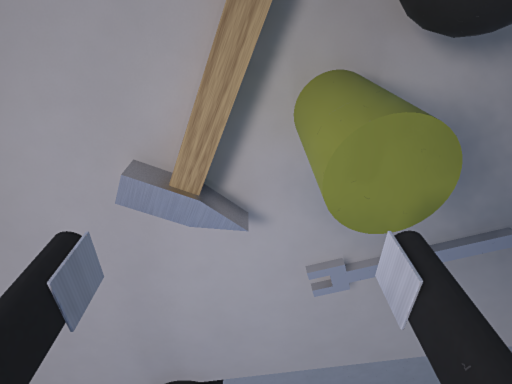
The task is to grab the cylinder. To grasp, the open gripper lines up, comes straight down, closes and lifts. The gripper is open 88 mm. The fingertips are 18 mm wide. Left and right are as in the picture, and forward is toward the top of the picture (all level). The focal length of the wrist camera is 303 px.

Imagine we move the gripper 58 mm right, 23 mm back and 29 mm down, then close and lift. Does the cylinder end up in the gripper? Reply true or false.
false
